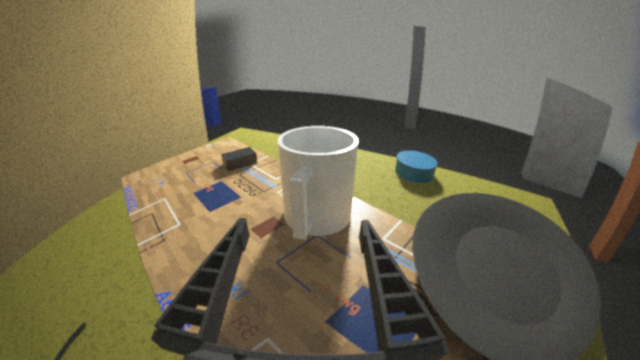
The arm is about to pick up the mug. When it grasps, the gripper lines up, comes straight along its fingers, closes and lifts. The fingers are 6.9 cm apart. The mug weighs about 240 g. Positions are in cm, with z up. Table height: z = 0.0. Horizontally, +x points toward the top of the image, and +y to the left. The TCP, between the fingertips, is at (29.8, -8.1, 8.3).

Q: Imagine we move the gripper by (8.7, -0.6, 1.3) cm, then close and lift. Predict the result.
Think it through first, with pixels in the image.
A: Open fingertips: (277, 151) and (354, 152)
Their height above the table: 9.6 cm
Way in: clear.
The fingers overlap it by 0.5 cm from their tips.
They only catch its edge, so the first finger pushes it aside.
Answer: A finger catches its edge, and pushes it aside.
